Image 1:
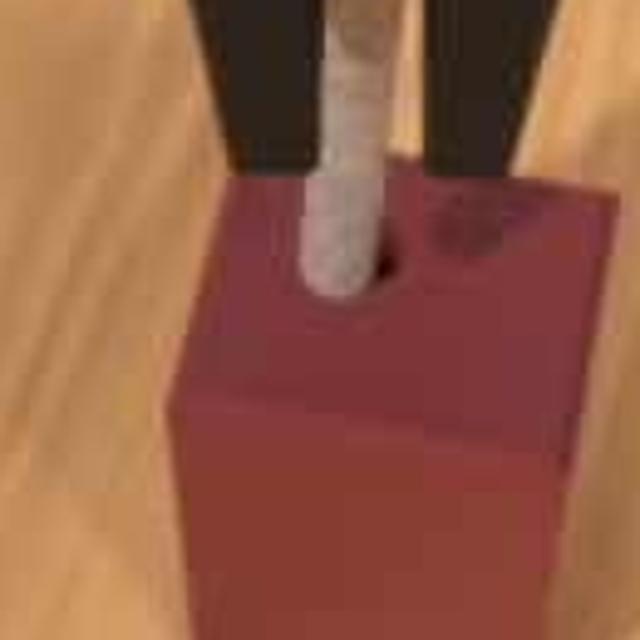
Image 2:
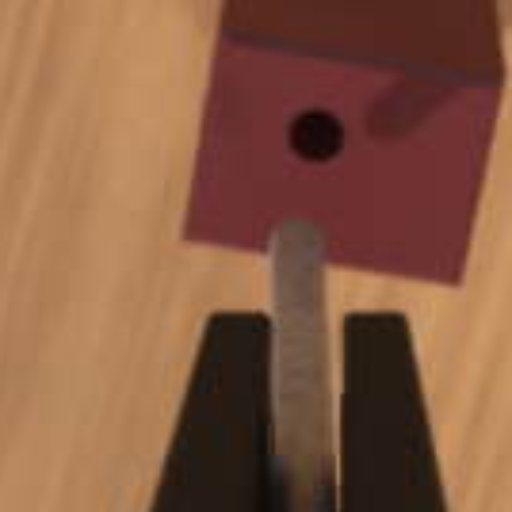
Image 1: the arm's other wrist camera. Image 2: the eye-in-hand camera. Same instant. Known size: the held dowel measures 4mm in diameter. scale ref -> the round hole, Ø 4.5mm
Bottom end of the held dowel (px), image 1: (337, 269)
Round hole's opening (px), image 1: (364, 250)
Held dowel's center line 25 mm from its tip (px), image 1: (361, 17)
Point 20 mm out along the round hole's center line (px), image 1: (367, 64)
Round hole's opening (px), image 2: (316, 135)
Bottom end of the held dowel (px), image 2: (296, 240)
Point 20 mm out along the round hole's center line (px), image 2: (310, 263)
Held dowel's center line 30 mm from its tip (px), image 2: (304, 475)
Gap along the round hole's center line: 0.73 cm
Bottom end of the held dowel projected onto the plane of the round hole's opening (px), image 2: (299, 195)
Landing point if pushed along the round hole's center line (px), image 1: (337, 330)

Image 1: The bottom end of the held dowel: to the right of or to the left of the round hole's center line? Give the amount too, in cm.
Left, 0.15 cm

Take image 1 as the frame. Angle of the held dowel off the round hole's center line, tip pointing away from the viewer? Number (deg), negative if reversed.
0

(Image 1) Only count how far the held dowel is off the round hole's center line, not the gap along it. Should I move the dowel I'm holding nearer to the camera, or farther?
I should move it farther.

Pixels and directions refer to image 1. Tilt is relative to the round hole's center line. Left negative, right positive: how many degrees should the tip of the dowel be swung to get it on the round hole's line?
3°

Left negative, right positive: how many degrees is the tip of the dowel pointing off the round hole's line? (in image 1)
-3°

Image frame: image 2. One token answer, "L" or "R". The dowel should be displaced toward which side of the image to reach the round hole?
R
